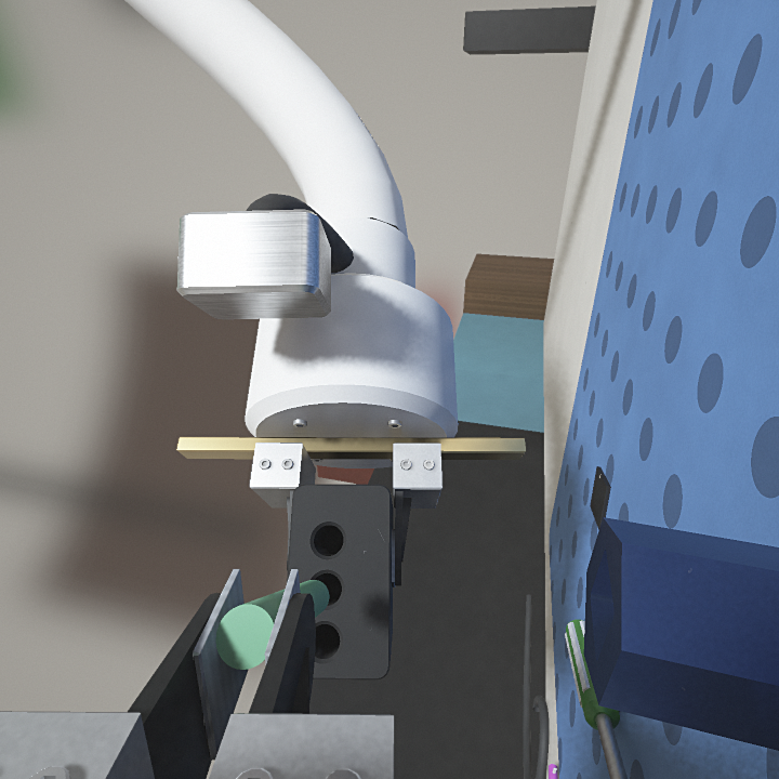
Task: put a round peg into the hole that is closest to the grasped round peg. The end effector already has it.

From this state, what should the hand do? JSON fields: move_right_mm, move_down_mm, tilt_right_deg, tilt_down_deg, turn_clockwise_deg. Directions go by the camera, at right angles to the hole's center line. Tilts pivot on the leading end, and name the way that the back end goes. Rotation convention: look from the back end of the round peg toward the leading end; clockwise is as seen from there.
{"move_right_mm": 0.0, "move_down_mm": 0.0, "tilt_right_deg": 0, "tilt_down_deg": 0, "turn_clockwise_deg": 0}

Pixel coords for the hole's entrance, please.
(326, 589)

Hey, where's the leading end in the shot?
(312, 597)

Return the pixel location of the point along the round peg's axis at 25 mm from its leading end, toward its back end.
(292, 609)

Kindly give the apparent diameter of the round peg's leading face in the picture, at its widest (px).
36

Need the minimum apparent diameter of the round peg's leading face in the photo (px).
33

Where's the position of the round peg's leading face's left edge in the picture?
(295, 597)

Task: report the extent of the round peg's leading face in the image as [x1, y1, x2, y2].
[295, 579, 329, 615]

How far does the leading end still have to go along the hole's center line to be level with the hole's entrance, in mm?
Unclear when looking along the axis: probably 10 to 28 mm. A look from the side would help.

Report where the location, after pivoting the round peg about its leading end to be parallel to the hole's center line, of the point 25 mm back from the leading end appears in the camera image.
(292, 609)

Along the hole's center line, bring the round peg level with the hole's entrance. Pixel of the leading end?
(326, 589)
